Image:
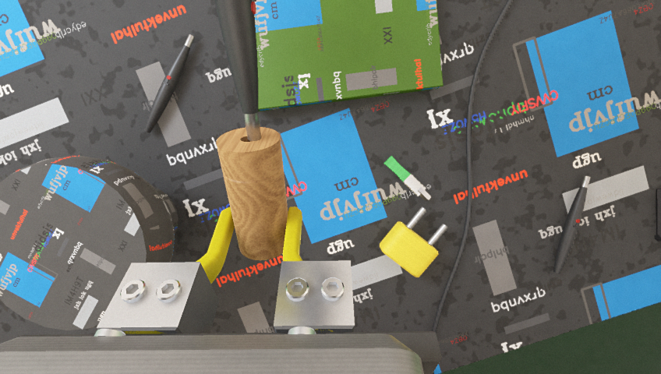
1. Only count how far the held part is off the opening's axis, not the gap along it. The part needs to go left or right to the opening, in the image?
Left

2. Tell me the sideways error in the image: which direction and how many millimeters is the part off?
Right, 1.6 mm

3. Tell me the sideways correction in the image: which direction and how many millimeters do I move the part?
Left, 1.6 mm
